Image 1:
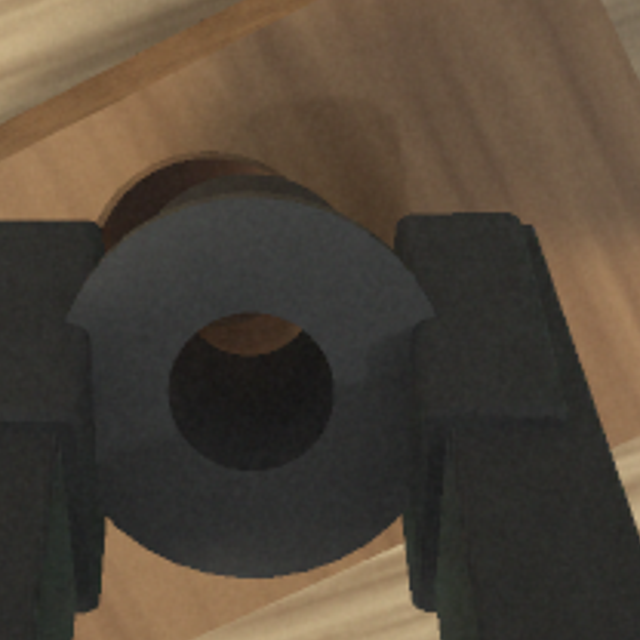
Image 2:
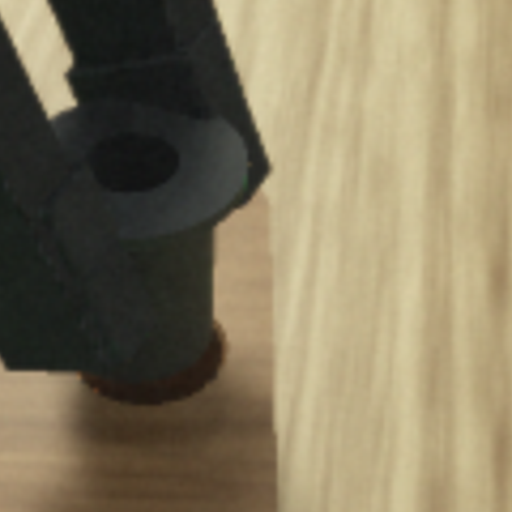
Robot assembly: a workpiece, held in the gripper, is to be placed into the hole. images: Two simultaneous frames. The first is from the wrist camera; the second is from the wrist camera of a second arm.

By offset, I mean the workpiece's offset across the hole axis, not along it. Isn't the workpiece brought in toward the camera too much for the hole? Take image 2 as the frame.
Yes
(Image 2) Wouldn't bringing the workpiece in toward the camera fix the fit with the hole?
No
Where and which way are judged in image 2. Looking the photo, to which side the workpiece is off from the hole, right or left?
Left
